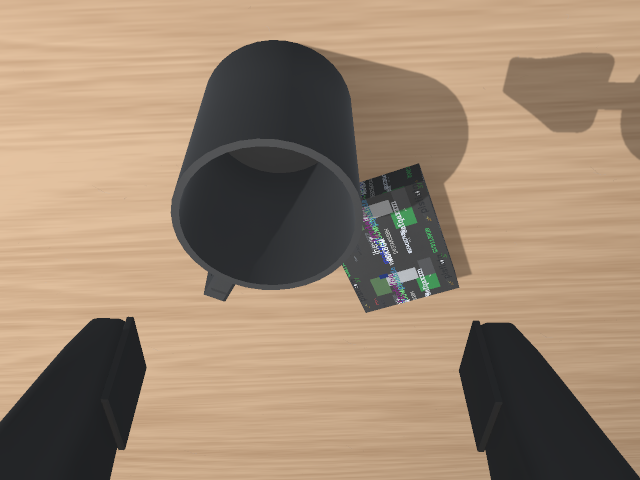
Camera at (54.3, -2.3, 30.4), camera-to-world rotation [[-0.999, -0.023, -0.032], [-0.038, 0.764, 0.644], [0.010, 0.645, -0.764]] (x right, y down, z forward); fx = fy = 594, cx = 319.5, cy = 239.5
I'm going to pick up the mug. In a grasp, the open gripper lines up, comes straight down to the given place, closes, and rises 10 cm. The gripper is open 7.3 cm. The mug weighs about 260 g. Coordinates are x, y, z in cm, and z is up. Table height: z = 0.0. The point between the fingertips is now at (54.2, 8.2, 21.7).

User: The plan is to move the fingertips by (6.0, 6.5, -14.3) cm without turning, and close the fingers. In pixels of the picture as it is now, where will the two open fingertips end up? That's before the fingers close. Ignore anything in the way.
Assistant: (101, 196) and (255, 198)

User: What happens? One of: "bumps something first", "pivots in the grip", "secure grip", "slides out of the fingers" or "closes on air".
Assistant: secure grip

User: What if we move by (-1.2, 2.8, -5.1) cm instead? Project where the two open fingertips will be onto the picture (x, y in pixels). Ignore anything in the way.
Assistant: (226, 277) and (452, 280)
